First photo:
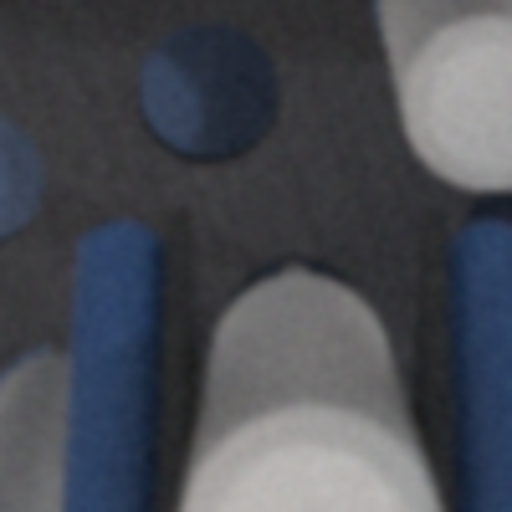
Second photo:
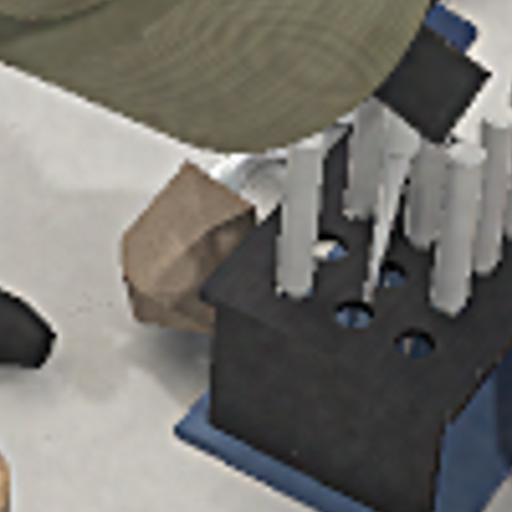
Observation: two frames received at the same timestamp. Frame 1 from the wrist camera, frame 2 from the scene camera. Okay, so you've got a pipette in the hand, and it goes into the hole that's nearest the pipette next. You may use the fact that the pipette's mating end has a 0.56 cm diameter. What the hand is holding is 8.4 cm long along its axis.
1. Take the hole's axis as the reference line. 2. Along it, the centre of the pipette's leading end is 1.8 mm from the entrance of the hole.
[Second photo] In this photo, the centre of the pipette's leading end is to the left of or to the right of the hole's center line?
right
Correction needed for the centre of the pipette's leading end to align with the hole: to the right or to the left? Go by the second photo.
left
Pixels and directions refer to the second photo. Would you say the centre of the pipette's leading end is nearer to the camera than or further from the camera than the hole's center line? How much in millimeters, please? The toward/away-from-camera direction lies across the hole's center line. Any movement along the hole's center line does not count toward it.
further, 3 mm
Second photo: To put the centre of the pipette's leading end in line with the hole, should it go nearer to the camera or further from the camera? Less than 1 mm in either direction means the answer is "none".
nearer
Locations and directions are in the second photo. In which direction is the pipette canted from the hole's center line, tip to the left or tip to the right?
left
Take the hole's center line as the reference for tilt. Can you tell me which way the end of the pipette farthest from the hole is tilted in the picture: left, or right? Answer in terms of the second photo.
Right
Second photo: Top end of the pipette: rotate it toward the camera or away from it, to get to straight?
Toward
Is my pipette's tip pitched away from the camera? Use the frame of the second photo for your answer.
No.
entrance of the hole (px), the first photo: (295, 328)
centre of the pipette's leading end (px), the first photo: (294, 272)
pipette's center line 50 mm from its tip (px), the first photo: (301, 388)
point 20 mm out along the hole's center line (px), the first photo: (294, 410)
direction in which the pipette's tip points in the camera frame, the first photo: [-0.01, 0.06, 1.00]
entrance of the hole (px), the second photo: (353, 313)
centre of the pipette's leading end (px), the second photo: (367, 300)
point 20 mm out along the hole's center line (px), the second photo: (361, 244)
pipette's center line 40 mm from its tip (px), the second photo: (398, 152)
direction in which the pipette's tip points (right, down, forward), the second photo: [-0.13, 0.88, 0.47]
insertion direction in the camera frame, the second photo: [-0.04, 0.86, 0.51]
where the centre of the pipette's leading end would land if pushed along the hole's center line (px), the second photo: (366, 306)
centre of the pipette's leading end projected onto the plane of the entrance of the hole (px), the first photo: (294, 267)
